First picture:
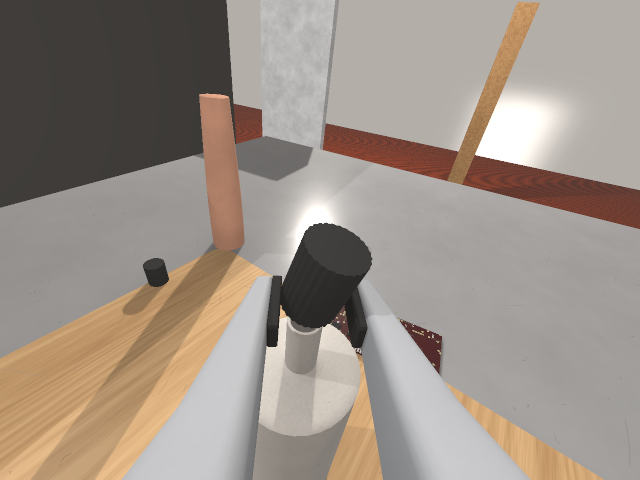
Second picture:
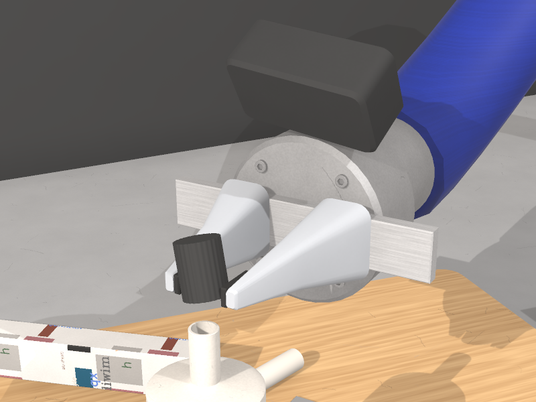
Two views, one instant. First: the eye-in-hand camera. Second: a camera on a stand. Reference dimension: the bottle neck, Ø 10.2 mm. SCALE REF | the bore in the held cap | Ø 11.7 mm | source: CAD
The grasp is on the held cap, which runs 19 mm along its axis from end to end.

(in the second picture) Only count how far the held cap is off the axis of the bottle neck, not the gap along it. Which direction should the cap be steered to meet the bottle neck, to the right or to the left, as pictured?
It should be steered to the left.
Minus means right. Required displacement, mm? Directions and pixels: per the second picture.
1.2 mm
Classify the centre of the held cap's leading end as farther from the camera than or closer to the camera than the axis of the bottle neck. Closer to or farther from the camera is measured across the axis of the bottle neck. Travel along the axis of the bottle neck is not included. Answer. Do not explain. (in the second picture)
Farther
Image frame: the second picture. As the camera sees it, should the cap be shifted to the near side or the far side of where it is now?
the near side
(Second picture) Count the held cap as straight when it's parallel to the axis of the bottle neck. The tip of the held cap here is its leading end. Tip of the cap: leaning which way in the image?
Right
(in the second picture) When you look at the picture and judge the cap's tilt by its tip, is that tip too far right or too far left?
The tip is too far right.
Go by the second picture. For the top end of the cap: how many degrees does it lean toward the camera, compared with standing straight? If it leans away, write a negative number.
-14°
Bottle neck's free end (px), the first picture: [305, 319]
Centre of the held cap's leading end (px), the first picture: [308, 300]
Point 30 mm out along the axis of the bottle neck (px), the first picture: [315, 228]
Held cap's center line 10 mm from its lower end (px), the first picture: [323, 274]
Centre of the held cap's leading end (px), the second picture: [206, 296]
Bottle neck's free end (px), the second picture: [203, 327]
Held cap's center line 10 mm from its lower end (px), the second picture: [201, 266]
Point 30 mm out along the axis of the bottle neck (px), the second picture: [200, 242]
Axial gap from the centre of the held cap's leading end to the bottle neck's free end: 10.2 mm
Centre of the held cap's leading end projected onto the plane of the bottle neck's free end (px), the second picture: [207, 324]
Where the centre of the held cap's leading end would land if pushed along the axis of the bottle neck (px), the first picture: [305, 326]
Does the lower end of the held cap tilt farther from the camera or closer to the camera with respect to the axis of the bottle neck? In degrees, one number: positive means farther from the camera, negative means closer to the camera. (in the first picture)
5
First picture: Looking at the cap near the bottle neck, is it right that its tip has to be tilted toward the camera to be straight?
Yes
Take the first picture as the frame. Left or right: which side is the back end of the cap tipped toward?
Right
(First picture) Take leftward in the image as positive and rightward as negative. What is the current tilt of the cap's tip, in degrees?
15°
